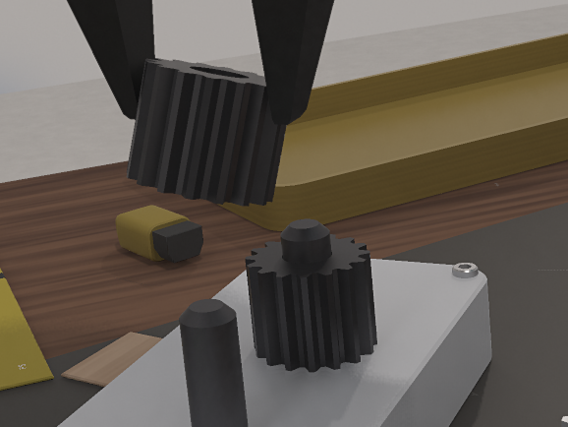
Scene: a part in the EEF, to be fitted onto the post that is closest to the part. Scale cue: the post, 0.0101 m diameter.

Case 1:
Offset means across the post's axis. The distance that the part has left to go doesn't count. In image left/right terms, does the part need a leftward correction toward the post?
Yes
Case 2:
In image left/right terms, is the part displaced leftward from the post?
No
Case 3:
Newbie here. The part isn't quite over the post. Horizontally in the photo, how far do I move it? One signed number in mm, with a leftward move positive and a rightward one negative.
+1.0 mm
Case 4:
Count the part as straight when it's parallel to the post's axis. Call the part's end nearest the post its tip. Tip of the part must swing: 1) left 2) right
2
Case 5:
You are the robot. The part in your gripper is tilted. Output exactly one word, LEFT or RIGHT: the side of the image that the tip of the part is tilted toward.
LEFT
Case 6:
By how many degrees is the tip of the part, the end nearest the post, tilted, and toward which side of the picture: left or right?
16.2° to the left
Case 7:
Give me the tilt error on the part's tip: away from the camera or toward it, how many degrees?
Toward the camera, 5.8°
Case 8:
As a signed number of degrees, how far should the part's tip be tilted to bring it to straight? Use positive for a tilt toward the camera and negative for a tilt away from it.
-5.8°
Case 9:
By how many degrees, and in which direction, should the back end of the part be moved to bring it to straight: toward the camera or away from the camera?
5.8°, toward the camera
